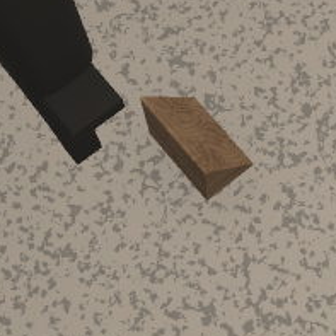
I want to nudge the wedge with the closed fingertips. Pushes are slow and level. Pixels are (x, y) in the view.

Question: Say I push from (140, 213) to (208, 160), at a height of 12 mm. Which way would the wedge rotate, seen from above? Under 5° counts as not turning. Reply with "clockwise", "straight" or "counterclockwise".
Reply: counterclockwise
